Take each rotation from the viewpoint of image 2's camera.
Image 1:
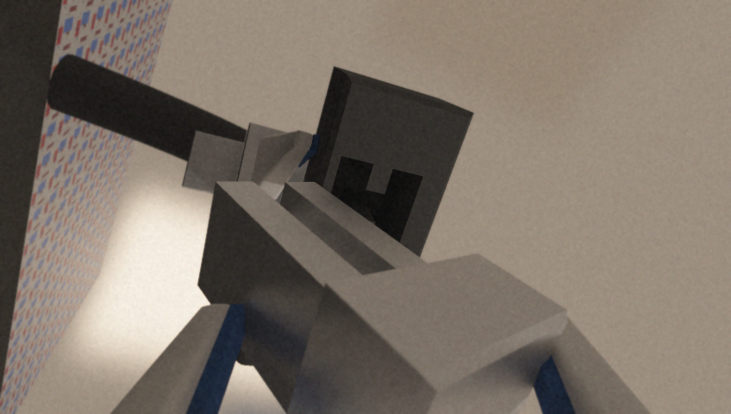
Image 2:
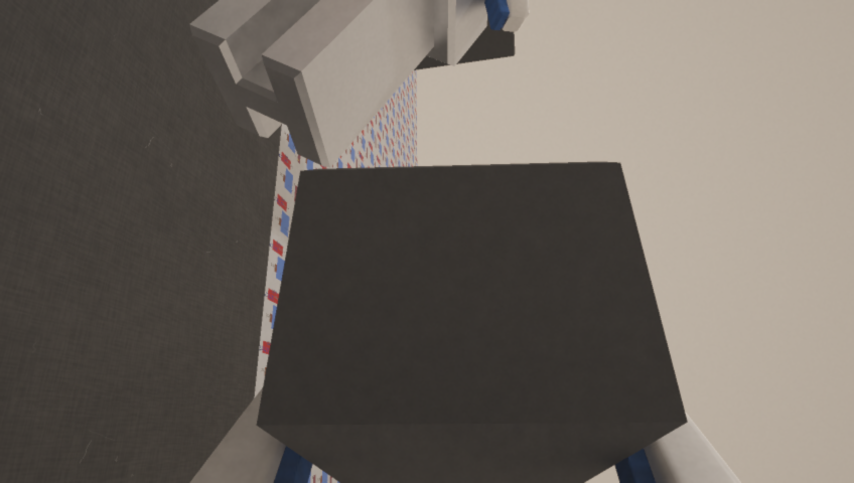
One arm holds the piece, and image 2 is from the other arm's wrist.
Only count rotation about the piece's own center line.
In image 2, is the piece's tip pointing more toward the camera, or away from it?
Toward
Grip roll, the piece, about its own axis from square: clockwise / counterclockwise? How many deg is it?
22° counterclockwise
